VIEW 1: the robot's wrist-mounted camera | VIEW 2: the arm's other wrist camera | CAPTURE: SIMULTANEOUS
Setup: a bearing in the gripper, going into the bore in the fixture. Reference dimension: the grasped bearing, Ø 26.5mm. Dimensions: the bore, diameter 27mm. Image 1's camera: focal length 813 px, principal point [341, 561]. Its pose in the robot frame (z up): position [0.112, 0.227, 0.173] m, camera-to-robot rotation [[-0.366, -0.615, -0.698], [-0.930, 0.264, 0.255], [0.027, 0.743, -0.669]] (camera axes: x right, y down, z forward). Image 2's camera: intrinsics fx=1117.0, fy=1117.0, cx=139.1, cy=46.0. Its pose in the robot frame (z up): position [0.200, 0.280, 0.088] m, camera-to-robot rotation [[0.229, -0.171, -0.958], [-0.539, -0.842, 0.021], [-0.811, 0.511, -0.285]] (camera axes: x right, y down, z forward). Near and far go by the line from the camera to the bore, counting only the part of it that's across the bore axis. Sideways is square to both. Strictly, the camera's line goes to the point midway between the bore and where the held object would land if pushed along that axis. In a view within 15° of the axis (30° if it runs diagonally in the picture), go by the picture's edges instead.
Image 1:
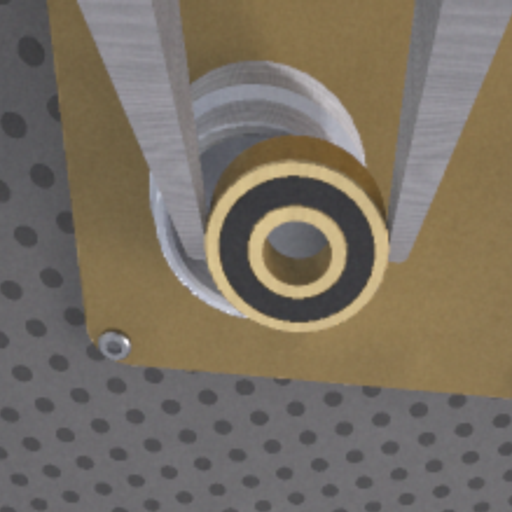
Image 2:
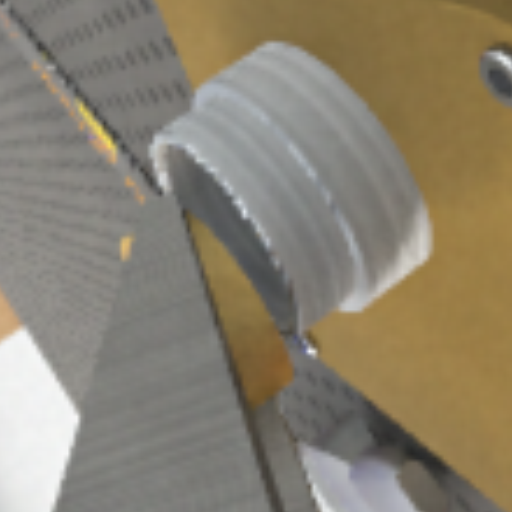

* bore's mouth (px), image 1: [257, 230]

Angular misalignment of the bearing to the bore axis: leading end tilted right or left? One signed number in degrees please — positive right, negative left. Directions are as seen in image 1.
+1

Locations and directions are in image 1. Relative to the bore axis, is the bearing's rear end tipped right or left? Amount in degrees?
left, 1°
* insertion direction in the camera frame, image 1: [-0.03, -0.74, 0.67]
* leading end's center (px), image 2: [228, 294]
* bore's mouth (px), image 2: [221, 236]
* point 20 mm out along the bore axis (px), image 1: [251, 298]
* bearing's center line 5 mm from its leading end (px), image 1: [297, 244]
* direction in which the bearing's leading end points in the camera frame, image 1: [-0.01, -0.76, 0.65]
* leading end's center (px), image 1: [298, 227]
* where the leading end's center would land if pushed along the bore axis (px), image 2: [248, 280]
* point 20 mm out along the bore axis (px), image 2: [93, 327]

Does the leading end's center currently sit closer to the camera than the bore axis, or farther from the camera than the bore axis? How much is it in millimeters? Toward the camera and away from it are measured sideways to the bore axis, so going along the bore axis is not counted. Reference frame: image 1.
closer, 2.7 mm

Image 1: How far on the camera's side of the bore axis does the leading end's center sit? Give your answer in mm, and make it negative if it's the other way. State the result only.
+2.7
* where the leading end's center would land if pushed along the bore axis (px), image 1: [298, 217]
